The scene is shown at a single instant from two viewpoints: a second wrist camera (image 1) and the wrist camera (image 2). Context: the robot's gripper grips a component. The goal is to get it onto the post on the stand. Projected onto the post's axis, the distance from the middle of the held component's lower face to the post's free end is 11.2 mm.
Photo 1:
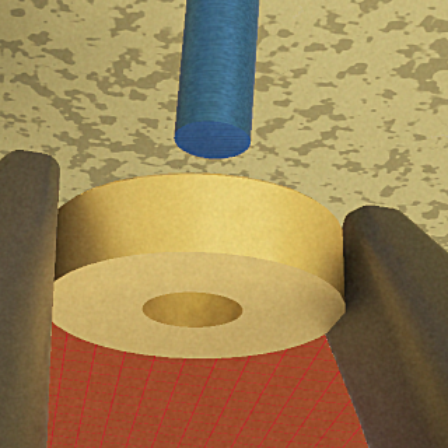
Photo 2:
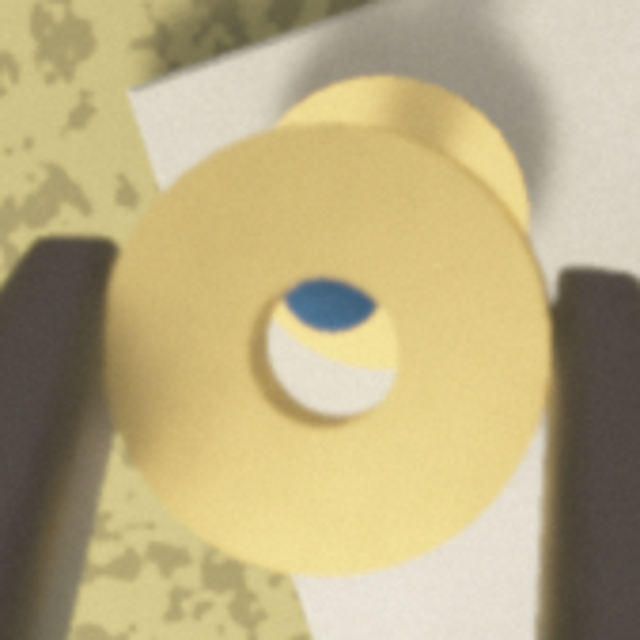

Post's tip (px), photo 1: (212, 140)
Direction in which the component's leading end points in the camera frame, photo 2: [0.15, -0.16, 0.98]
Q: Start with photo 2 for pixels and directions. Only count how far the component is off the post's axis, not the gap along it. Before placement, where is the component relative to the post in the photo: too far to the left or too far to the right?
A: It's too far to the right.
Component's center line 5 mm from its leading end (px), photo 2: (327, 350)
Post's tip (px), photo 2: (332, 278)
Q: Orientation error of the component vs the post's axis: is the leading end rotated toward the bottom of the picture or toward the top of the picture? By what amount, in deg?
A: 1 degree down
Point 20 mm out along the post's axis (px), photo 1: (196, 343)
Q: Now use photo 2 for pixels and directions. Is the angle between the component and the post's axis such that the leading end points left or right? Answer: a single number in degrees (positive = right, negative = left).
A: 4
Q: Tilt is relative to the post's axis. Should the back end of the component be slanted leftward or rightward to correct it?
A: It should be slanted rightward.
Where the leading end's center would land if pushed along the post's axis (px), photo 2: (353, 322)
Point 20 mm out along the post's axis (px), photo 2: (303, 309)
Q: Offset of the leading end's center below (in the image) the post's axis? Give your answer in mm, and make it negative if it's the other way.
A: 2.8
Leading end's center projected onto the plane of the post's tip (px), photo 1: (202, 123)
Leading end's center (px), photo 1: (193, 235)
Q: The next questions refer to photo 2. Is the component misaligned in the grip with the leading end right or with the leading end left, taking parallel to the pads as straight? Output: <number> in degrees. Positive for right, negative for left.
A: 4
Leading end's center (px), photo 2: (339, 342)
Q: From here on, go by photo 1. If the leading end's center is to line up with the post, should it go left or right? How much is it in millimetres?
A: 1.0 mm right
